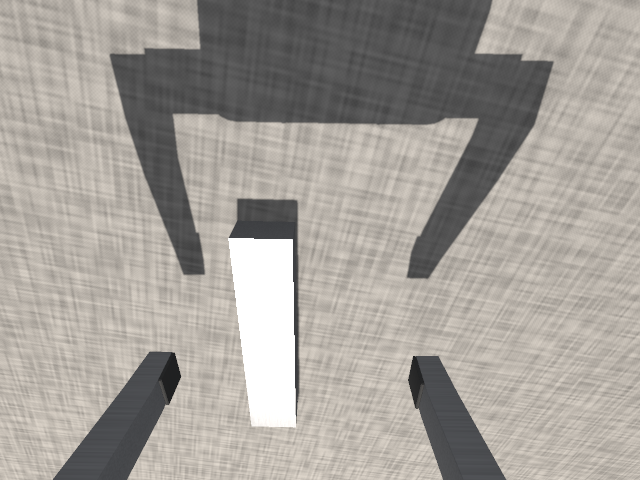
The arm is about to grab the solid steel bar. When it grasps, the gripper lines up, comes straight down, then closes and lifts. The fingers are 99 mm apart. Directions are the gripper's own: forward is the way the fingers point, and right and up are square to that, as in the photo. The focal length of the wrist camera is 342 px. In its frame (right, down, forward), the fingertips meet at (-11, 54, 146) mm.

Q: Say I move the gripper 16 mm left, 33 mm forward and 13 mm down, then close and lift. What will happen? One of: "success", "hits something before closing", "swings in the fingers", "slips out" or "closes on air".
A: success

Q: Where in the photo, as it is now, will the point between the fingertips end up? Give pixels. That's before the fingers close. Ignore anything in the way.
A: (269, 333)
